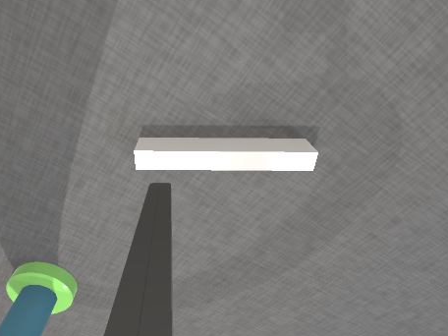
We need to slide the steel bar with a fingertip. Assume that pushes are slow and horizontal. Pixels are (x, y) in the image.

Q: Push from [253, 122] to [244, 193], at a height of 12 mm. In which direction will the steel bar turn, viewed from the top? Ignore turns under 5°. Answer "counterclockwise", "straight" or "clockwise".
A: clockwise
